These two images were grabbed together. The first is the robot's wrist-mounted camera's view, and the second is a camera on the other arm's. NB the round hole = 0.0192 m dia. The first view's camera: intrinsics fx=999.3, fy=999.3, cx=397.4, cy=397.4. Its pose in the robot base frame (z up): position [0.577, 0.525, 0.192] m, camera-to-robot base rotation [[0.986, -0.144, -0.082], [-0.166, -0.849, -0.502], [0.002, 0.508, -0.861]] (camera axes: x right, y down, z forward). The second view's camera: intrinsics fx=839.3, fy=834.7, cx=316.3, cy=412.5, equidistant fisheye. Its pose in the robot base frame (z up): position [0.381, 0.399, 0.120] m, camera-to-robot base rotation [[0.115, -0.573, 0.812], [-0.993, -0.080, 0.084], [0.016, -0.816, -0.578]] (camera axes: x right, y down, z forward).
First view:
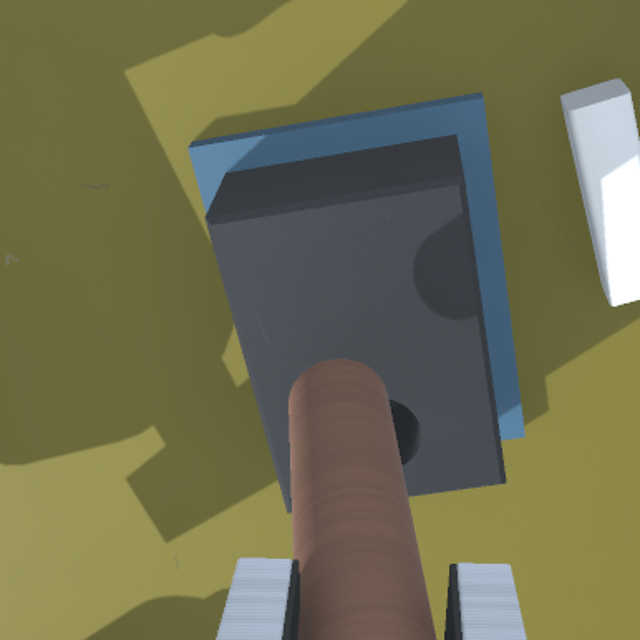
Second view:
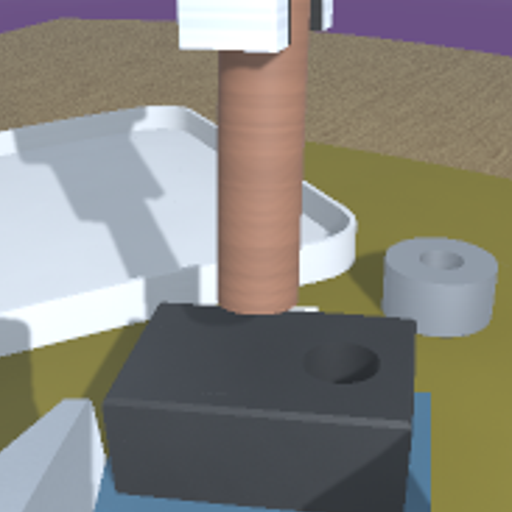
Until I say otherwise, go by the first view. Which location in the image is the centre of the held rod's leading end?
(338, 402)

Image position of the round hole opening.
(376, 435)

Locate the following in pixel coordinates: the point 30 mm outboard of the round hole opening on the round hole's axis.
(374, 522)

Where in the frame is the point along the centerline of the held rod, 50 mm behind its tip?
(358, 576)

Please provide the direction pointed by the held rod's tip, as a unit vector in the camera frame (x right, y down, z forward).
[-0.11, -0.50, 0.86]

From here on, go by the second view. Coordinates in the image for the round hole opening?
(341, 362)

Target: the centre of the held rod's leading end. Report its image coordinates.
(257, 299)

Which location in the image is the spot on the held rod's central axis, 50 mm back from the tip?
(262, 83)

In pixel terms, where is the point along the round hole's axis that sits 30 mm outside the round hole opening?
(345, 249)

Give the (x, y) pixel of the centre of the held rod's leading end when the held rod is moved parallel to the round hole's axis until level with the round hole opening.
(258, 363)

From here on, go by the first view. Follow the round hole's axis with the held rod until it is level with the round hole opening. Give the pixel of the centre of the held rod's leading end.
(342, 358)

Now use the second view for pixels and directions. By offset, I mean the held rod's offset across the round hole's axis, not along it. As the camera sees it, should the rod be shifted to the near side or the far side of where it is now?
the far side

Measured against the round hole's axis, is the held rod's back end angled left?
No

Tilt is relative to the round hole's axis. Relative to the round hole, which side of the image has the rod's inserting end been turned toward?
Left

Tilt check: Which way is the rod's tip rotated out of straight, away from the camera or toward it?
The tip is rotated 6° toward the camera.

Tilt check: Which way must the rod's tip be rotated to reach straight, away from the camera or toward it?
The tip must be rotated 6° away from the camera.
